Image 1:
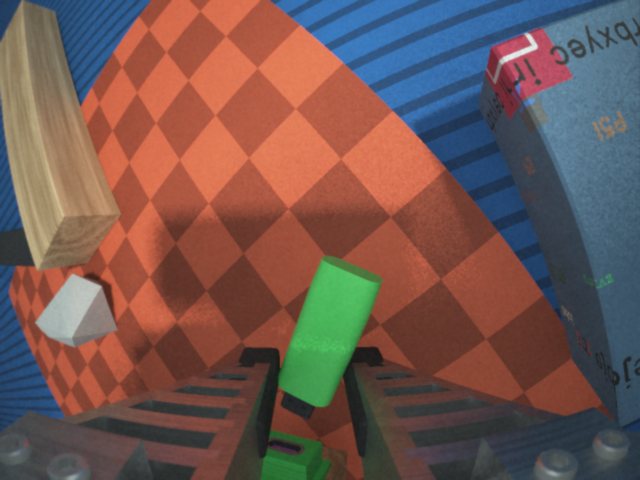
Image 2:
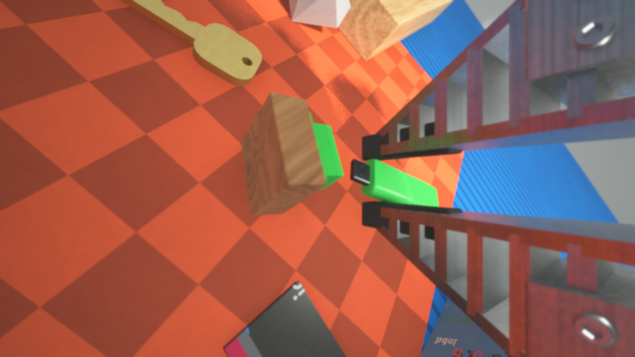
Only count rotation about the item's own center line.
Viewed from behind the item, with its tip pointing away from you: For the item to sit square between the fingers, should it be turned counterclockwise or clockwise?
counterclockwise
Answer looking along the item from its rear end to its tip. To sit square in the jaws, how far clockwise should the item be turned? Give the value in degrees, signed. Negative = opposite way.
-22
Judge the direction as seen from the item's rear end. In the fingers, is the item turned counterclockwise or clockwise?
clockwise
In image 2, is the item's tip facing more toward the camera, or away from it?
toward
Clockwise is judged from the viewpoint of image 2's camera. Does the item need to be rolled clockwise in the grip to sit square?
yes
